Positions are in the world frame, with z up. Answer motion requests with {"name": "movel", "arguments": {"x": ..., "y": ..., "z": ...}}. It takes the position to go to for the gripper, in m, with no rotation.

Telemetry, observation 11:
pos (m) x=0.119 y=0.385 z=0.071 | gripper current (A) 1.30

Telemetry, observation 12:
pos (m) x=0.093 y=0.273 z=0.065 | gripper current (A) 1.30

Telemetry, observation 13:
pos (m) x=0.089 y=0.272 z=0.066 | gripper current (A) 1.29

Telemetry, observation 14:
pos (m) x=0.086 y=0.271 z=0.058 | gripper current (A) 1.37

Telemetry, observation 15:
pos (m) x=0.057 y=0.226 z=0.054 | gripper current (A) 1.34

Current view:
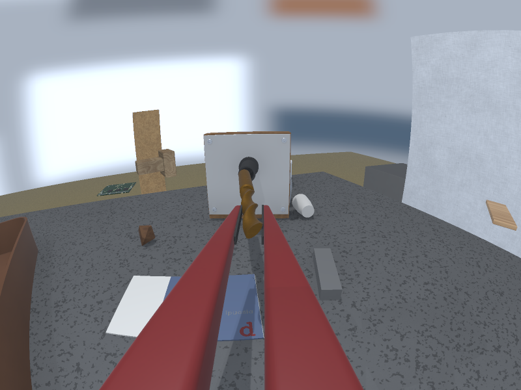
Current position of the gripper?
x=0.057 y=0.226 z=0.054

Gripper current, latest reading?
1.34 A
